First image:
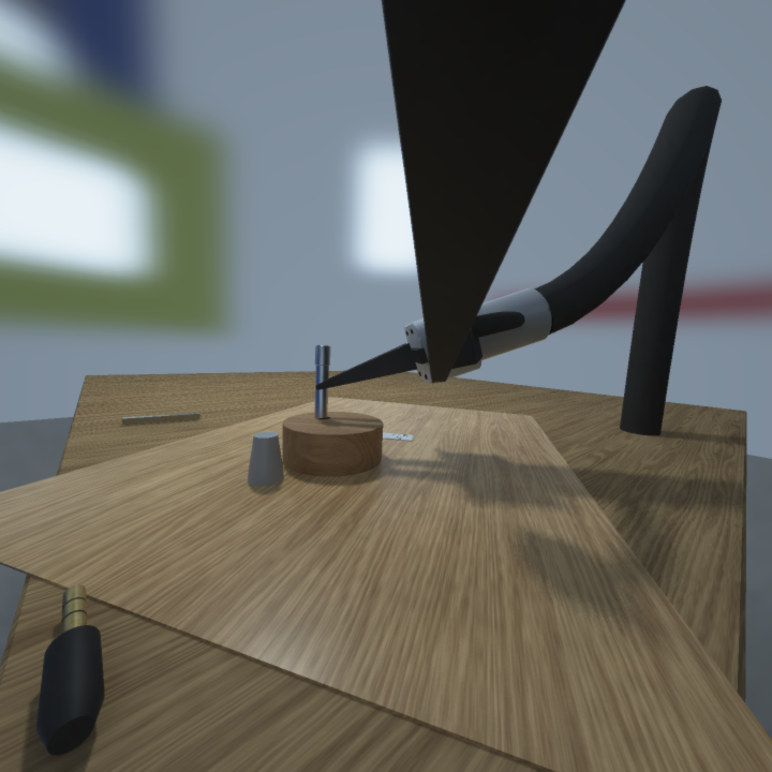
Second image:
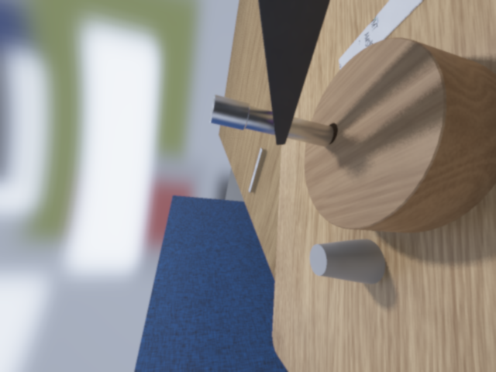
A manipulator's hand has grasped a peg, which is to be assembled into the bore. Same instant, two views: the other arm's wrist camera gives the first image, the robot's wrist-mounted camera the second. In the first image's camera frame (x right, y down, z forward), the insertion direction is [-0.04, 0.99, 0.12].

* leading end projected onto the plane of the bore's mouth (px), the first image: (320, 417)
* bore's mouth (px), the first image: (324, 417)
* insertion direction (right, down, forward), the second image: [0.96, 0.10, 0.26]
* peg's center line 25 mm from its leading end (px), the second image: (288, 127)
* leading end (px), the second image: (327, 136)

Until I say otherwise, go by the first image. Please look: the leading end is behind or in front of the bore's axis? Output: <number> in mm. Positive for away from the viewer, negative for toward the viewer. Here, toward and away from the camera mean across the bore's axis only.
0.7

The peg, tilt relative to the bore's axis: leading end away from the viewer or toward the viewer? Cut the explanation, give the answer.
toward

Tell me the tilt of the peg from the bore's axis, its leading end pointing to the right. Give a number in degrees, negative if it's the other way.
-1

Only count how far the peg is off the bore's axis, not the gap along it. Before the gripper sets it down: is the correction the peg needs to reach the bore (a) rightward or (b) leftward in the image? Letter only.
a
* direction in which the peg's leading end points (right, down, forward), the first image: [-0.04, 1.00, 0.05]
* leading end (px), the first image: (320, 417)
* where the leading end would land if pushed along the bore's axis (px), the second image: (327, 136)
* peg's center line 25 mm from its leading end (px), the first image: (321, 391)
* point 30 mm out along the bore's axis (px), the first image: (324, 387)
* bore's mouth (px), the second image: (330, 133)
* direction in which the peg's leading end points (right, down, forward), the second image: [0.96, 0.16, 0.23]
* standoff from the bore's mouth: 0.5 mm
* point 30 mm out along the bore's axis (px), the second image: (283, 124)
